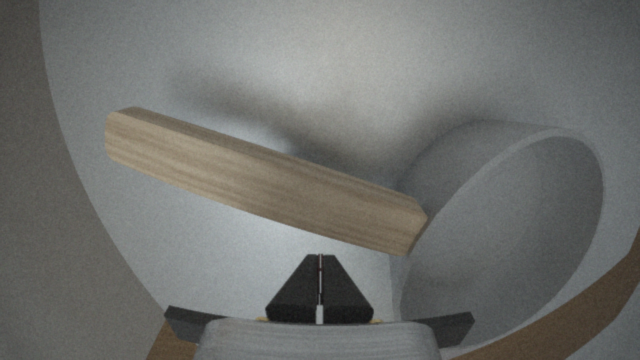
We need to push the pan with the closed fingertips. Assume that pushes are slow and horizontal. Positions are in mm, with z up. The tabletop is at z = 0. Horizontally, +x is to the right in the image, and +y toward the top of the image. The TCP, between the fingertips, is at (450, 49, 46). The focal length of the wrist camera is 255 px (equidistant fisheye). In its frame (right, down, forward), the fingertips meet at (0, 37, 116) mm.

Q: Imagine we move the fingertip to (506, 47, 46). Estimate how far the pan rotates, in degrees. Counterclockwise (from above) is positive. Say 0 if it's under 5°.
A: 0

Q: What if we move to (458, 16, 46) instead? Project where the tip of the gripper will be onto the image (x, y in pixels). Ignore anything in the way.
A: (335, 303)

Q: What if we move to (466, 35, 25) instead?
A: (349, 254)
